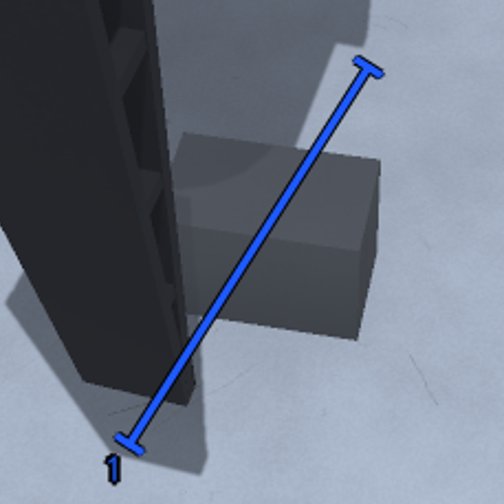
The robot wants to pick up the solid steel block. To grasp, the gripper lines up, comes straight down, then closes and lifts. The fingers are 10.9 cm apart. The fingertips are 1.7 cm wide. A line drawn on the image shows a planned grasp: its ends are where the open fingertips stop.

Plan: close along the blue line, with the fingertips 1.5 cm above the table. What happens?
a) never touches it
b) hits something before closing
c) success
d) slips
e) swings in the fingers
c
